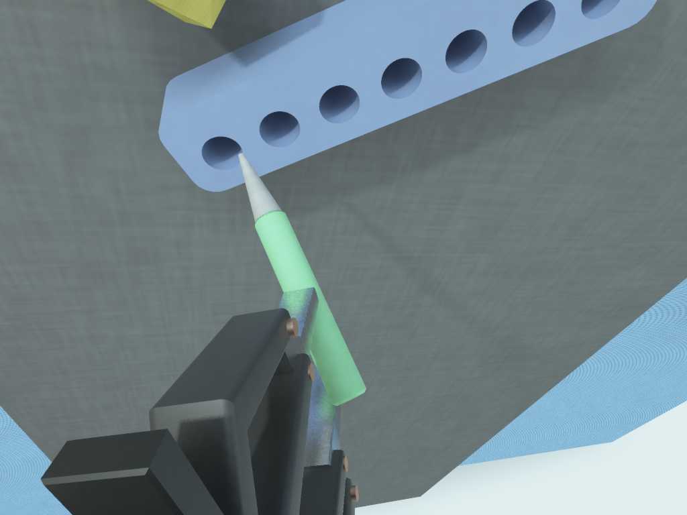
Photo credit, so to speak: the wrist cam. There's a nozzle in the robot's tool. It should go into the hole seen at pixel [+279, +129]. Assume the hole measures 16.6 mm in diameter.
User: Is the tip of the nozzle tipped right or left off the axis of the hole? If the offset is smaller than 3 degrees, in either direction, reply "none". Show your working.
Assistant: Tip at (240, 154)
50 mm back along its center line: (291, 266)
If it were straight, that would be at (245, 247)
The difference has a component of 42.7 px right
At about 2.98 px/mm, that's 42.7 / 2.98 = 14.3 mm
Its rear end leans asin(14.3 / 50) = 17° that way, so its tip points left
Answer: left
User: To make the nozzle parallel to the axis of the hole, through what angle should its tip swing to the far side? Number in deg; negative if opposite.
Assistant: 22
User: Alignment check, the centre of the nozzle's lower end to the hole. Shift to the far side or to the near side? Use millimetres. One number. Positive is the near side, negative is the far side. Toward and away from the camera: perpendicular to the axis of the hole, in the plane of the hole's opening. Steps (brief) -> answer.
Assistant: Tip at (240, 154), hole at (279, 129)
Gap along the axis ≈ 10.5 mm
Pushed straight in, it lands at (240, 139)
Its miss has a component of 7.7 px to the far side
Scale that way ≈ 2.16 px/mm
Offset = 7.7 / 2.16 = 3.6 mm
Answer: 3.6
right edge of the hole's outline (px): (300, 128)
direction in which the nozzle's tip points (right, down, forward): [-0.42, -0.87, 0.25]
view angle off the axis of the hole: 32 degrees
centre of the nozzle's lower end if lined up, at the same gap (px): (282, 144)
